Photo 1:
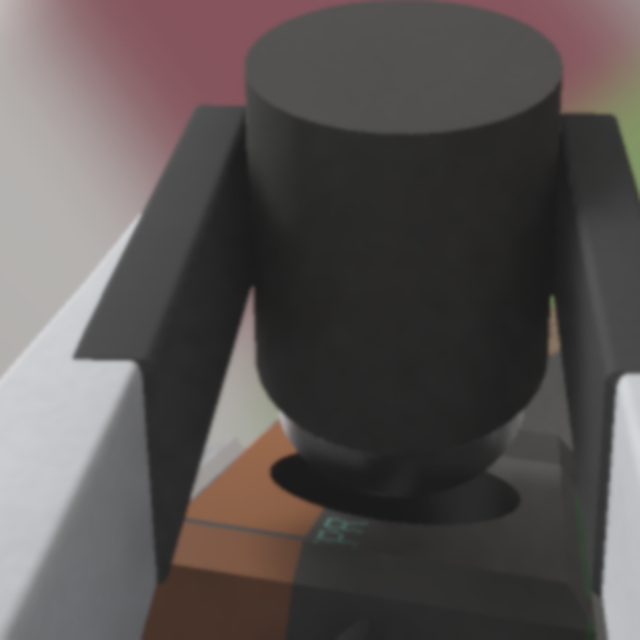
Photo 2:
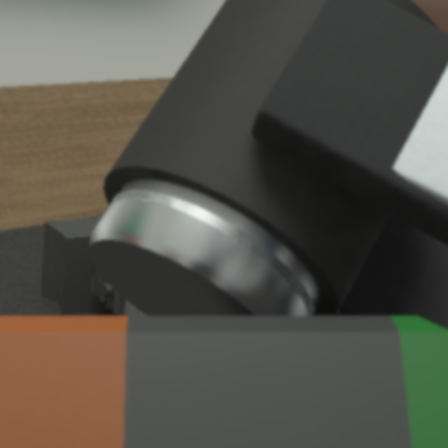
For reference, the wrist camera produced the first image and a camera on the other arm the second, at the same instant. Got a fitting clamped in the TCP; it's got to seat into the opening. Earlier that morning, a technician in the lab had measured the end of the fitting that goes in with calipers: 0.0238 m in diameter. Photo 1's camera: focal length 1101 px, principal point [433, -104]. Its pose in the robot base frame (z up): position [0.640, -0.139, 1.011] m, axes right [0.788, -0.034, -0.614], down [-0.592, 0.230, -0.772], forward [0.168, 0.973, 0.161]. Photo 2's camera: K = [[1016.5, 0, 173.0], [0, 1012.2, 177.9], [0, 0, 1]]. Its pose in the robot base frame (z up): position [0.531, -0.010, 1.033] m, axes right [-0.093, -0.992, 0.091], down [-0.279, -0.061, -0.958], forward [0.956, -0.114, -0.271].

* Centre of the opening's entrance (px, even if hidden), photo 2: [183, 371]
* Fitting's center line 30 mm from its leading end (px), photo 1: [403, 126]
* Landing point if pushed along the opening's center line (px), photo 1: [393, 481]
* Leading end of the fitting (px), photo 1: [402, 404]
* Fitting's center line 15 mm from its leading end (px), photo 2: [252, 190]
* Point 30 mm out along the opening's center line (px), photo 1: [429, 162]
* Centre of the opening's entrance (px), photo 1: [395, 481]

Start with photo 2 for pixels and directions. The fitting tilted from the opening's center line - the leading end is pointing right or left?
Left

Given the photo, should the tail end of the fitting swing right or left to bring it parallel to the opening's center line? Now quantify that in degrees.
Left, 30.1 deg

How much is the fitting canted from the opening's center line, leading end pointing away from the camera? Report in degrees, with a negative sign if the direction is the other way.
2.0

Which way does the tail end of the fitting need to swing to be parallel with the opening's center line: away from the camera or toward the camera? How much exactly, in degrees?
Away, 2.0 deg
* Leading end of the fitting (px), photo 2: [183, 305]
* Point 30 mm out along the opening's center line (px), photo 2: [181, 113]
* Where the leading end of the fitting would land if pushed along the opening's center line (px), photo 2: [183, 371]

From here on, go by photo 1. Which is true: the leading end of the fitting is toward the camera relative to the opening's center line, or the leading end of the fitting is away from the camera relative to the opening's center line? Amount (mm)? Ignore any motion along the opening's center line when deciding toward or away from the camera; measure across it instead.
0.0 mm
